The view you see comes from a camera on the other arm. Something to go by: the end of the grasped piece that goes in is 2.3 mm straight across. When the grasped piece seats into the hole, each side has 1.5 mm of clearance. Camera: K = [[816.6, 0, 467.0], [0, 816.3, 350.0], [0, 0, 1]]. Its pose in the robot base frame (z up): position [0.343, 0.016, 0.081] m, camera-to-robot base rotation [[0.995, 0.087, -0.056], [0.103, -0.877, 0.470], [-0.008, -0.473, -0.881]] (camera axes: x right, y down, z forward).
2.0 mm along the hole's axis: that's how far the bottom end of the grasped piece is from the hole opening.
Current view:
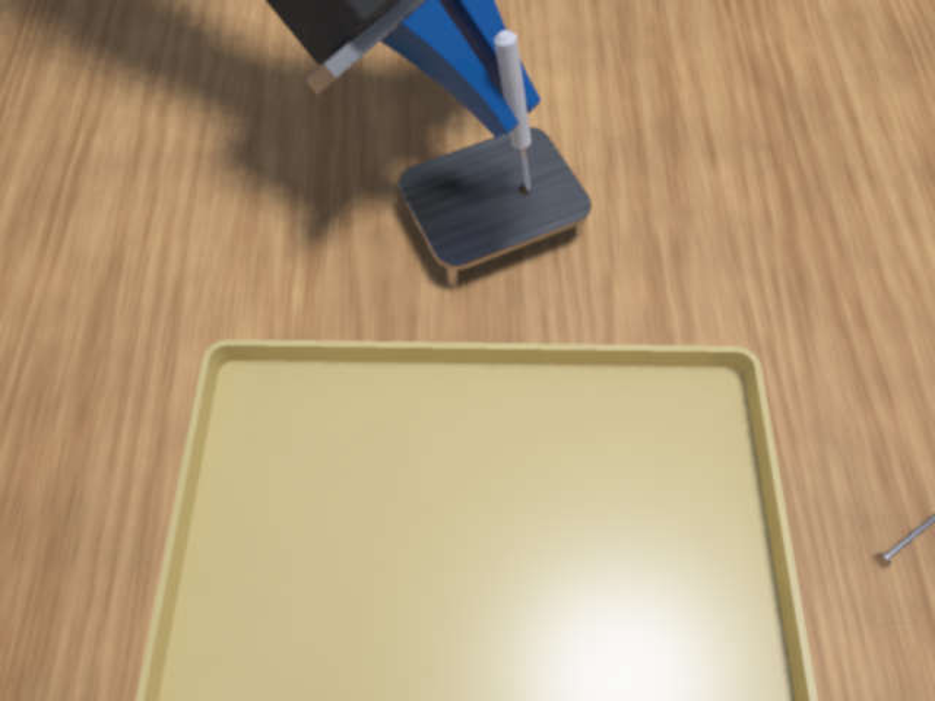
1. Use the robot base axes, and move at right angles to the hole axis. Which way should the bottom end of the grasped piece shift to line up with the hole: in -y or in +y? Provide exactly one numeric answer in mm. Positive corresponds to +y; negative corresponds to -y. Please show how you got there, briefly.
Move right ≈ -1.8 mm, along [1.00, 0.00, 0.00]
Move away from the camera ≈ 2.8 mm, along [0.00, 1.00, 0.00]
y: -1.8 × 0.0 + 2.8 × 1.0 = 2.8 mm
Answer: 2.8
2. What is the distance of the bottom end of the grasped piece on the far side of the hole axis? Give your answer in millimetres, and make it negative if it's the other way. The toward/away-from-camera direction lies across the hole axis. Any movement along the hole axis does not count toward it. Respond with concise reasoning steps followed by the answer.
Tip at (528, 191), hole at (524, 189)
Gap along the axis ≈ 2.0 mm
Pushed straight in, it lands at (528, 194)
Its miss has a component of 5.3 px toward the camera
Scale that way ≈ 1.89 px/mm
Offset = 5.3 / 1.89 = 2.8 mm
Answer: -2.8
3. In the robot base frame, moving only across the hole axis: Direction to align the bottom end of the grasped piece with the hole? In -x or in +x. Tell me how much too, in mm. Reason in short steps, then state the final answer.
Move right ≈ -1.8 mm, along [1.00, 0.00, 0.00]
Move away from the camera ≈ 2.8 mm, along [0.00, 1.00, 0.00]
x: -1.8 × 1.0 + 2.8 × 0.0 = -1.8 mm
Answer: -x, 1.8 mm
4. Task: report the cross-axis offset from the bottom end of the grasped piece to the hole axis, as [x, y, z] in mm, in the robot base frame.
[-1.8, 2.8, 0.0]
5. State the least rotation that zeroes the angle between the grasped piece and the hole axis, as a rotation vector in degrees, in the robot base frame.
[4, 10, 0]
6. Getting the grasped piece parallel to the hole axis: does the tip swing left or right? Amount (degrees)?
Left, 10°
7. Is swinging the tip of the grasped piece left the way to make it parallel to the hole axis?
Yes
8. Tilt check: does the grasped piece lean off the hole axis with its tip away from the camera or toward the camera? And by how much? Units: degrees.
Toward, 4°
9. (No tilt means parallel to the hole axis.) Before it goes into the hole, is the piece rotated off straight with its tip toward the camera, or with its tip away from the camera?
It's rotated with its tip toward the camera.
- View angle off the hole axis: 40°
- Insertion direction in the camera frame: [0.01, 0.47, 0.88]
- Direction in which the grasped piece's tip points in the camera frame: [0.17, 0.54, 0.83]
